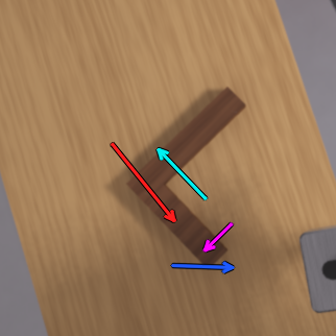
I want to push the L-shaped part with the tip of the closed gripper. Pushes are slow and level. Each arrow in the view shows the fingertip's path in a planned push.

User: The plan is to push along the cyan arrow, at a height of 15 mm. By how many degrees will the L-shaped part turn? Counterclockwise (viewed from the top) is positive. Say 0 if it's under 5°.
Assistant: 0
